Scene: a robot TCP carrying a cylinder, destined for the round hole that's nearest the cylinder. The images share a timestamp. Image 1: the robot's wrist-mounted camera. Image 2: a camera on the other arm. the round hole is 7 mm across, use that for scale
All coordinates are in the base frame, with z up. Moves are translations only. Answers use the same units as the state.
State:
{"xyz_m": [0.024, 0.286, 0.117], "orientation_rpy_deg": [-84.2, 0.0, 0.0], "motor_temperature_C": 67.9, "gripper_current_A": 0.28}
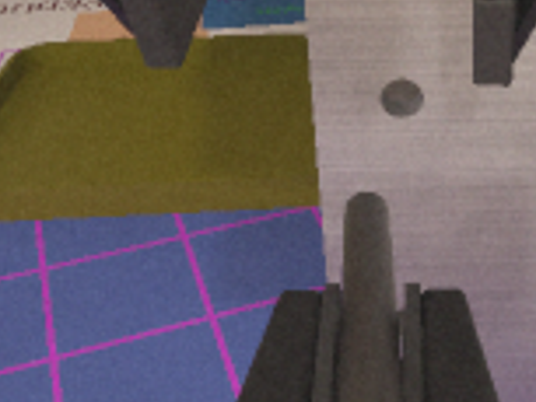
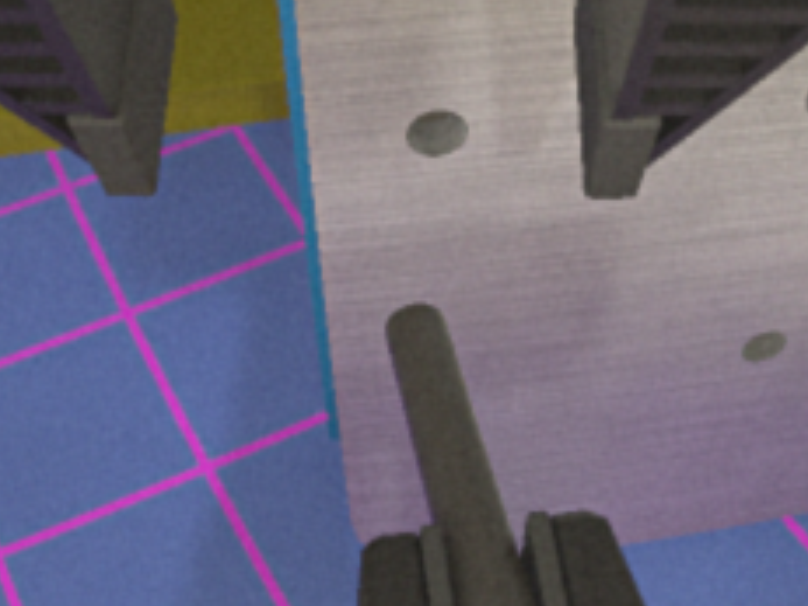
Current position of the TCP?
[0.024, 0.286, 0.117]
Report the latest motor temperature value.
67.9 C
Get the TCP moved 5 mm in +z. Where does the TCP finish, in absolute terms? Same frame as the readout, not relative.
[0.024, 0.286, 0.122]
